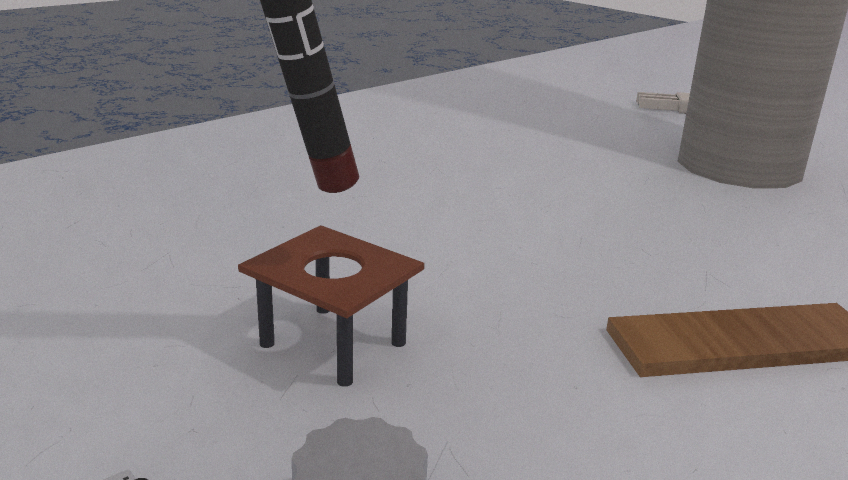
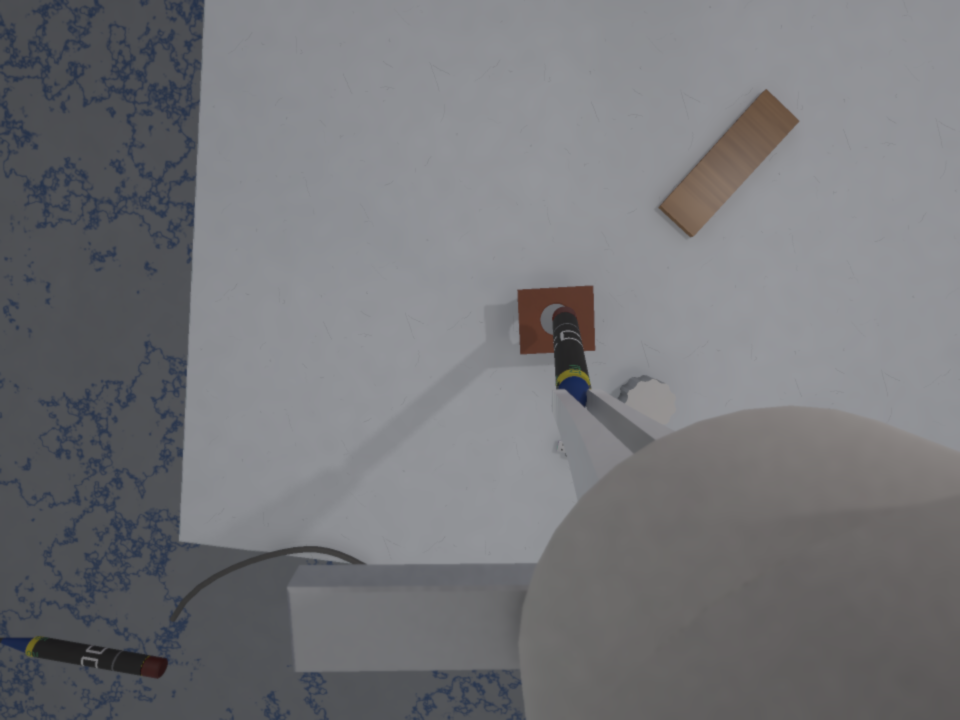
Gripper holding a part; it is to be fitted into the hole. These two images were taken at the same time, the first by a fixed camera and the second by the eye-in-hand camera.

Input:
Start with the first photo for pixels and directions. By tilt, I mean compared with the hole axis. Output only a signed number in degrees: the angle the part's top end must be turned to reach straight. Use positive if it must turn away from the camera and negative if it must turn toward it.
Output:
8
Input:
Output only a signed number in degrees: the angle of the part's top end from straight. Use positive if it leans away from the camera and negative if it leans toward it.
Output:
-8
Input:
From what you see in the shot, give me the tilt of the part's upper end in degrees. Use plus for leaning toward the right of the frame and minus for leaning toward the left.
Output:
-14°
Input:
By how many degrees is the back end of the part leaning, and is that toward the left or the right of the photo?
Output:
14°, toward the left.
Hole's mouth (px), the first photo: (333, 263)
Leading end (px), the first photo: (339, 183)
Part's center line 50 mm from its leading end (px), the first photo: (294, 28)
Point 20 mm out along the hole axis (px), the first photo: (332, 206)
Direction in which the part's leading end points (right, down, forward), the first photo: [0.18, 0.81, 0.56]
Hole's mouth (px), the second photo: (556, 319)
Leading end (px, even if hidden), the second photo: (564, 317)
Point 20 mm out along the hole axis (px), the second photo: (560, 320)
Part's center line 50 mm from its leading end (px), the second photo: (568, 348)
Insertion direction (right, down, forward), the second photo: [0.03, -0.12, 0.99]
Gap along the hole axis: 28 mm
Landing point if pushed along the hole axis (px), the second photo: (558, 316)
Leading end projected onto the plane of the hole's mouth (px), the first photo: (339, 262)
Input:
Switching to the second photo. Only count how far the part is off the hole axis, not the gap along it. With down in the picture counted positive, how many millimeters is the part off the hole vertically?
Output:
-2 mm
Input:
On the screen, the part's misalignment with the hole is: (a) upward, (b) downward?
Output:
(a) upward
